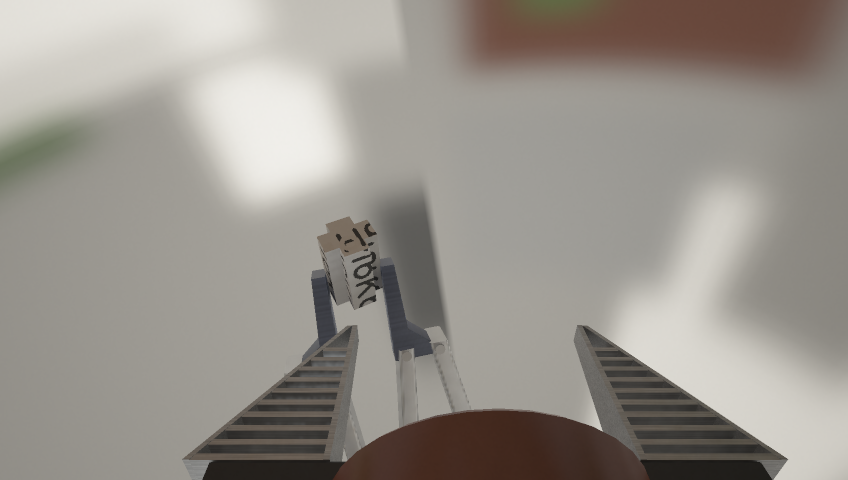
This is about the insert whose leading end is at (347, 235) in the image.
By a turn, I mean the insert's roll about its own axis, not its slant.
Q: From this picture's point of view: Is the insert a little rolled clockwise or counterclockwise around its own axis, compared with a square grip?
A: counterclockwise
